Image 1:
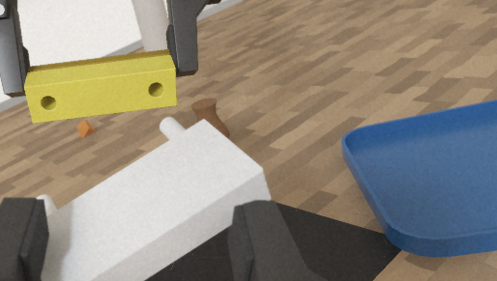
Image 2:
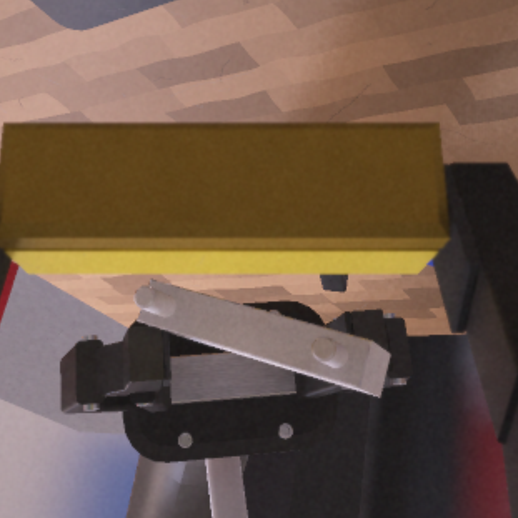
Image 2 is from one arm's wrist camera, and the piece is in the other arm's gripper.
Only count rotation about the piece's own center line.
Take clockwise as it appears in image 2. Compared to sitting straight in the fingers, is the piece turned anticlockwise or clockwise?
clockwise
